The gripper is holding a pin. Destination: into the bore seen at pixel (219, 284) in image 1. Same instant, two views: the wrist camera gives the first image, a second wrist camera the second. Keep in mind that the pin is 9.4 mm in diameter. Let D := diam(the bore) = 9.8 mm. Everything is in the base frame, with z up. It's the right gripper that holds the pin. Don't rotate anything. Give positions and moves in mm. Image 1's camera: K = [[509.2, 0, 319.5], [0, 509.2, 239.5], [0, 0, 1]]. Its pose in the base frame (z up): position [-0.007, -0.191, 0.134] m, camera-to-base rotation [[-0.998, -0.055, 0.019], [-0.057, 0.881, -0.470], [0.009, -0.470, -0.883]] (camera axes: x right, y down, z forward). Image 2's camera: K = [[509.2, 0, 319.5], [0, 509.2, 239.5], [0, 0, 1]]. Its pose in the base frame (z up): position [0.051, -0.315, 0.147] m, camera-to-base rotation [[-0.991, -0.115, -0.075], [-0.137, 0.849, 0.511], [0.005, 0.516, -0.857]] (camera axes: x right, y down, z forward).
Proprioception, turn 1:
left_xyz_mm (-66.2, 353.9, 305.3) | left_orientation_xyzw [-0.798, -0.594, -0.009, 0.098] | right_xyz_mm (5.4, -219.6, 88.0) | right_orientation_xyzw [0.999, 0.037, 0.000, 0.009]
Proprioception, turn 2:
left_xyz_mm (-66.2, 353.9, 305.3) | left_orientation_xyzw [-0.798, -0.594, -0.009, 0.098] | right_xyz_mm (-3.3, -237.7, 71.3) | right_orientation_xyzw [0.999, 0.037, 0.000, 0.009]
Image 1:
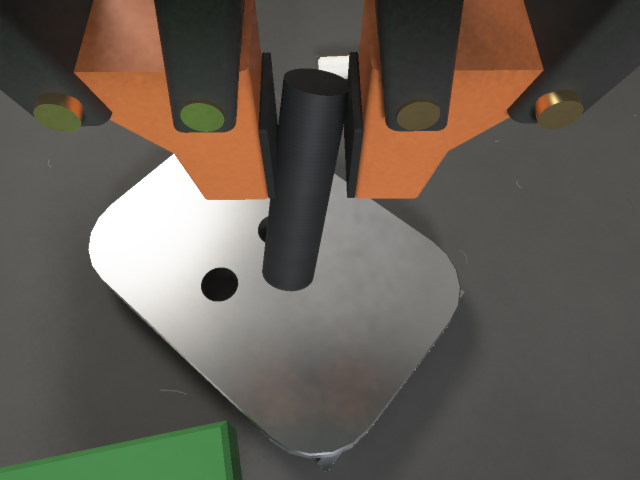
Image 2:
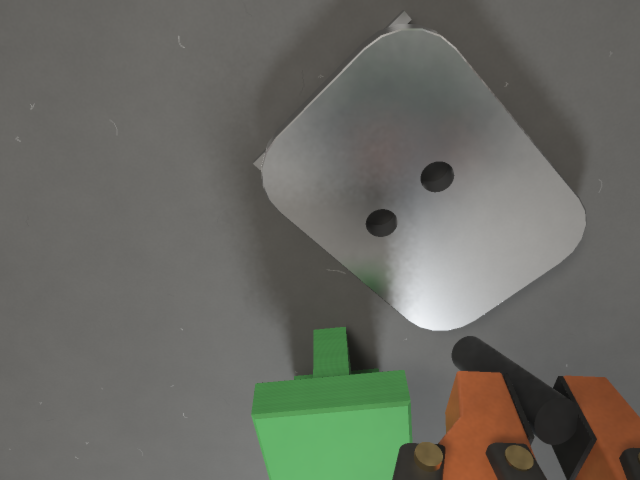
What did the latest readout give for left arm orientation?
[-0.798, -0.594, -0.009, 0.098]
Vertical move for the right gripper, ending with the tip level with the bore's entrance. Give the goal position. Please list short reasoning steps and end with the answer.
Now at (-3.3, -237.7, 71.3)
Move by (0.0, 0.0, -39.8)
x: -3.3 + 0.0 = -3.3
y: -237.7 + 0.0 = -237.7
z: 71.3 - 39.8 = 31.5
Answer: (-3.3, -237.7, 31.5)
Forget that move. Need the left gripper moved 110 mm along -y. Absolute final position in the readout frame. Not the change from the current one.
(-66.2, 243.9, 305.3)
